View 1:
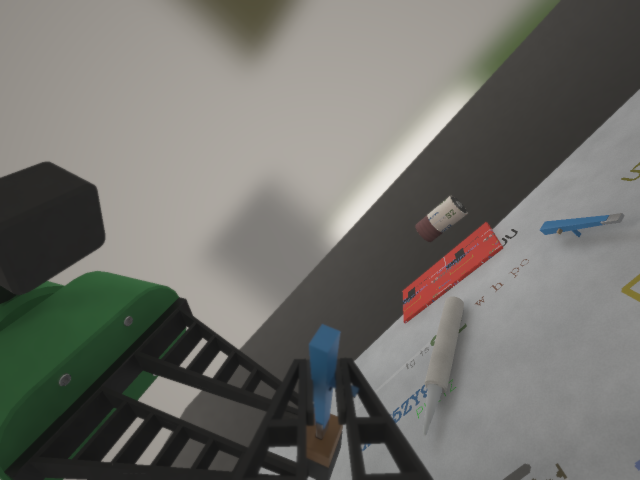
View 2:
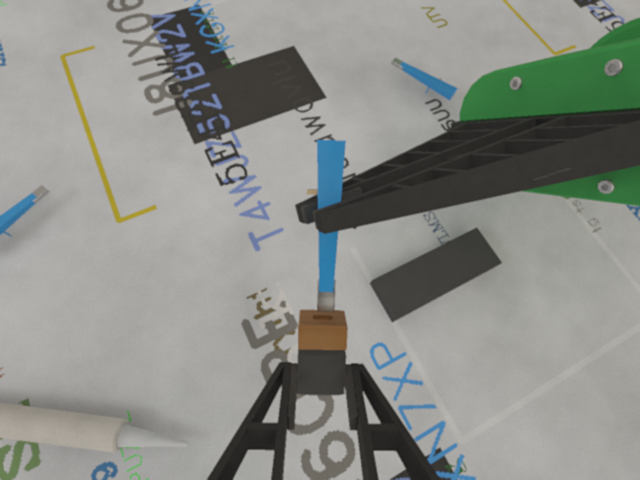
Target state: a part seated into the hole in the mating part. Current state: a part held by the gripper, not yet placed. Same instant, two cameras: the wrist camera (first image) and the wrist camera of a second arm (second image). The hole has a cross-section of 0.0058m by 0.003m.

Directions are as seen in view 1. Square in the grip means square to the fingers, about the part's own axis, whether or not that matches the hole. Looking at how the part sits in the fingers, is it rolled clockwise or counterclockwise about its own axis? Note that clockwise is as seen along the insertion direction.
clockwise
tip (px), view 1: (322, 431)
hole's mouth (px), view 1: (321, 430)
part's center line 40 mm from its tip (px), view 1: (324, 359)
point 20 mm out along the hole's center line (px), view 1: (322, 399)
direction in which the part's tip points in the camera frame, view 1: [-0.01, 0.80, 0.59]
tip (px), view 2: (325, 310)
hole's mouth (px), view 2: (322, 317)
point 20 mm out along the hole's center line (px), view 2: (324, 253)
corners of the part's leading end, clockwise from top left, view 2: (317, 307), (334, 308), (334, 312), (316, 311)
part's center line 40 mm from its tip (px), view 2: (330, 174)
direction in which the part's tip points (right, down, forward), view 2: [-0.03, 0.97, 0.24]
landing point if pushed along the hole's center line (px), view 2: (325, 316)
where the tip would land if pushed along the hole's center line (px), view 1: (322, 434)
